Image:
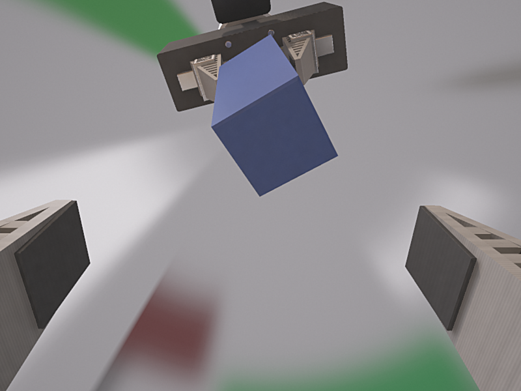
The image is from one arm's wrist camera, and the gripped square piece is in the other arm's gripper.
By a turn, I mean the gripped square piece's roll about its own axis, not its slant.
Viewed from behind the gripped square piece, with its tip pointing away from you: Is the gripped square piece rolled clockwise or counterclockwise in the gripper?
Clockwise
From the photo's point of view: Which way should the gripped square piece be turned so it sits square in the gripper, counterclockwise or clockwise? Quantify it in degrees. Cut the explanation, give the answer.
17° clockwise
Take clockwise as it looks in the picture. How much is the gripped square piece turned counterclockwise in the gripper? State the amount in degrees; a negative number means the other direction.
17
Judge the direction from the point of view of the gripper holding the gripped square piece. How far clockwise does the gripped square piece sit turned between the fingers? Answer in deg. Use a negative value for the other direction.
17
